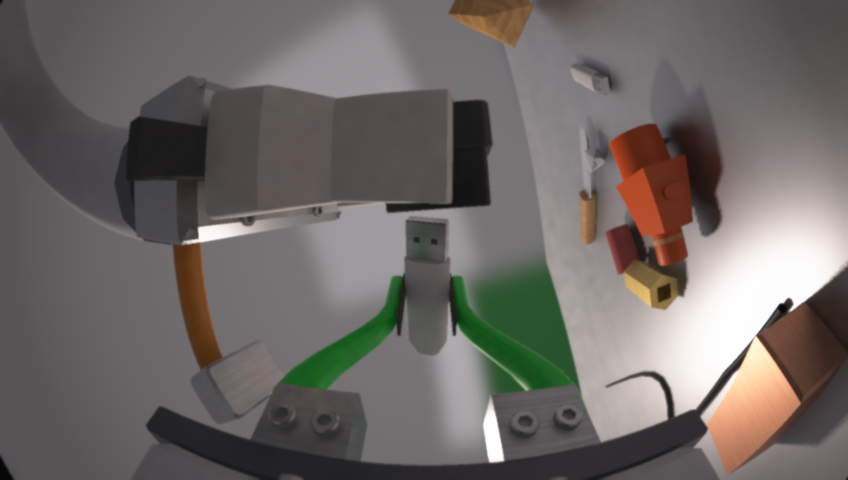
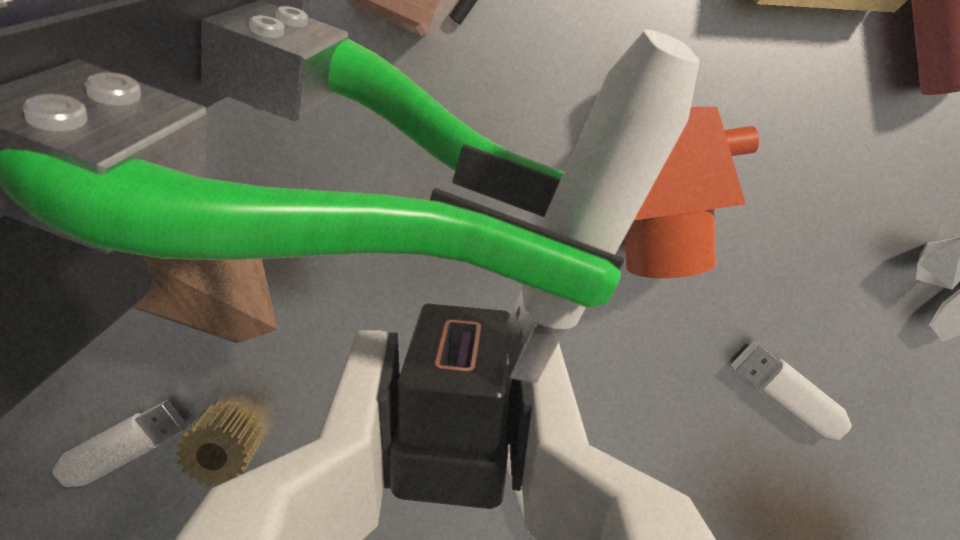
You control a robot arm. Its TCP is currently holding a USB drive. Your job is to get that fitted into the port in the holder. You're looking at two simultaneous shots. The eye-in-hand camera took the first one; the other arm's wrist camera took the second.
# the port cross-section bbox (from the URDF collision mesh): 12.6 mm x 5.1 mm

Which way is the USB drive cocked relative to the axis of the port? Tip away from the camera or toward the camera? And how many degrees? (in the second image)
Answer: Away, 7°
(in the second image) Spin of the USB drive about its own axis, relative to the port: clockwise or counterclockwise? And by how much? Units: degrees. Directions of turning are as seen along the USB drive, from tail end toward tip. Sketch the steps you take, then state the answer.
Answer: Across its tip, its midline runs from (507, 350) to (533, 355)
Matched to the port, that would run from (507, 348) to (534, 357)
So it's rolled about 7° counterclockwise
Final answer: Counterclockwise, 7°
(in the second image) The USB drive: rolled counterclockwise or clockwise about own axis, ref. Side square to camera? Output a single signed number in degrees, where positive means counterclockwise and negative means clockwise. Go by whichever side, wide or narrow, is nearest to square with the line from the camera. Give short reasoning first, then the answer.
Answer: Across its tip, its midline runs from (507, 350) to (533, 355)
Square to the camera, that would run from (507, 346) to (533, 359)
So it's rolled about 22° counterclockwise
Final answer: 22
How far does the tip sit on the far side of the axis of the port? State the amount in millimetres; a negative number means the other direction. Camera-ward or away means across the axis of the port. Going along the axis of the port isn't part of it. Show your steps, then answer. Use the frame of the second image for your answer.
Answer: The second image: tip at (520, 353), port at (459, 344)
The first image: tip at (427, 219), port at (440, 208)
Let g be the gap along the axis, d the offset away from the second image's camera, and s the offset to the right in the second image
s ≈ 10.1 mm
In the second image it looks -1.0 mm out along the axis: 0.81 g + 0.59 d - 0.04 s = -1.0
In the first image it looks -4.1 mm across the axis (right is positive): 0.99 d + 0.13 s = -4.1
Solving: g = 3.2 mm, d = -5.5 mm
Final answer: -5.5
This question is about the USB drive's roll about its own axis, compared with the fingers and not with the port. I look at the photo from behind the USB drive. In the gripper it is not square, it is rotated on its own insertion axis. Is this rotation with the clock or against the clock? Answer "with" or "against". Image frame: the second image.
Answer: against
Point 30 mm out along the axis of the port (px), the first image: (449, 321)
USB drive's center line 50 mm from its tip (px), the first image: (427, 349)
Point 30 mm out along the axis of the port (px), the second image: (466, 176)
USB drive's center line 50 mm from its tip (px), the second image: (671, 45)
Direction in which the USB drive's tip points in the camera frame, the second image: [-0.29, 0.76, 0.58]
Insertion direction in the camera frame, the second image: [-0.05, 0.87, 0.49]
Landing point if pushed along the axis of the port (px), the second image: (518, 369)
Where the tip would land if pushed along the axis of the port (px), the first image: (426, 208)
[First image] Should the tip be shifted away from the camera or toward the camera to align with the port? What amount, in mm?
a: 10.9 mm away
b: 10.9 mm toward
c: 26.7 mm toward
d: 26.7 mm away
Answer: b
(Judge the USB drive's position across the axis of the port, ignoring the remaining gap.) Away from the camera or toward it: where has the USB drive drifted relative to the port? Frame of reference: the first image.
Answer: Away from it
